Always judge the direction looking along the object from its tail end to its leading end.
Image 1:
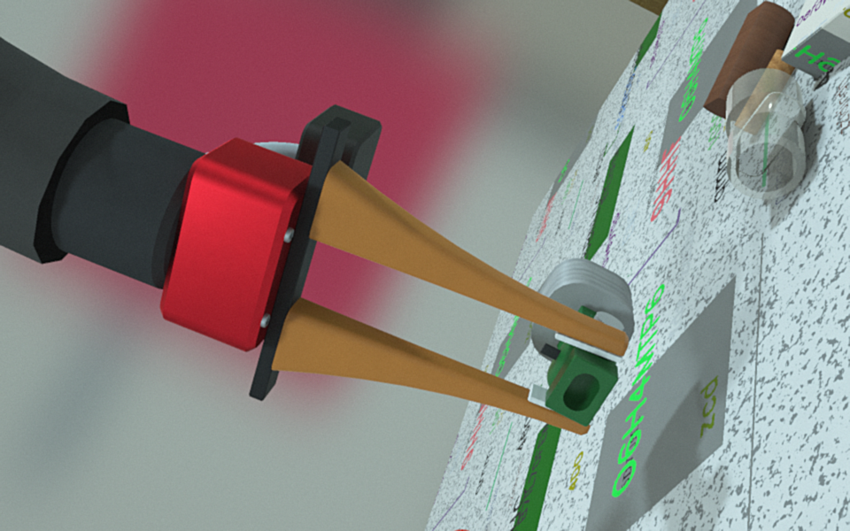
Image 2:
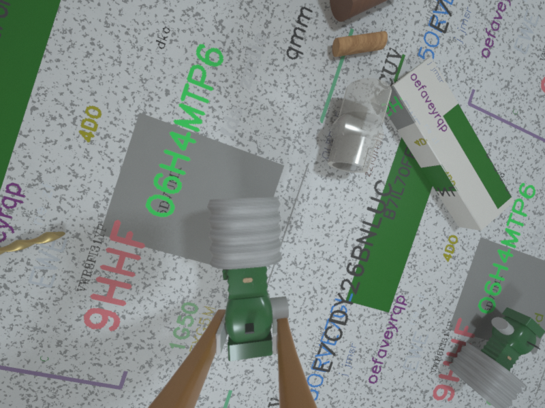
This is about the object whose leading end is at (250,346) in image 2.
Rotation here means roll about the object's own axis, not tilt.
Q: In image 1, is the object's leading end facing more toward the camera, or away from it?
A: toward
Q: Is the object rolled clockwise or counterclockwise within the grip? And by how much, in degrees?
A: 8 degrees counterclockwise
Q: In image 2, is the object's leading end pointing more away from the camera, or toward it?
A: away
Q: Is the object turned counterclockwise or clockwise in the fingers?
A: counterclockwise
